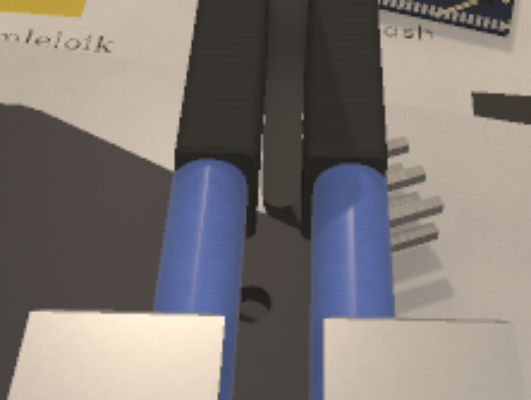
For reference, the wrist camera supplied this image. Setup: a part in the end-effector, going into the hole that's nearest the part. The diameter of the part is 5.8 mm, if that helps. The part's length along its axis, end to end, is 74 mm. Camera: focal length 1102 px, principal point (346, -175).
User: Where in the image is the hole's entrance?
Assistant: (251, 303)
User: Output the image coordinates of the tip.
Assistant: (280, 191)
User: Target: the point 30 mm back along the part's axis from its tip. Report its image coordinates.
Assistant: (286, 45)
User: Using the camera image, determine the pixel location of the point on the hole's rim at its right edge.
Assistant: (271, 304)
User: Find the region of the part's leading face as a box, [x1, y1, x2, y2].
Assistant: [261, 177, 298, 206]
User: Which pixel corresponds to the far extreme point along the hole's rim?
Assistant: (252, 285)
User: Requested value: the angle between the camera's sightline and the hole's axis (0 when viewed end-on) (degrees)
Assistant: 35°
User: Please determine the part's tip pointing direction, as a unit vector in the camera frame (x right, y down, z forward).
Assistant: [-0.06, 0.86, 0.51]
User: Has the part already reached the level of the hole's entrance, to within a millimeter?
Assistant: no
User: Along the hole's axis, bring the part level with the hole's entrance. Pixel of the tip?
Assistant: (272, 302)
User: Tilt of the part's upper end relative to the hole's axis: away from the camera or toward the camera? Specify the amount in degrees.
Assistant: away, 1°
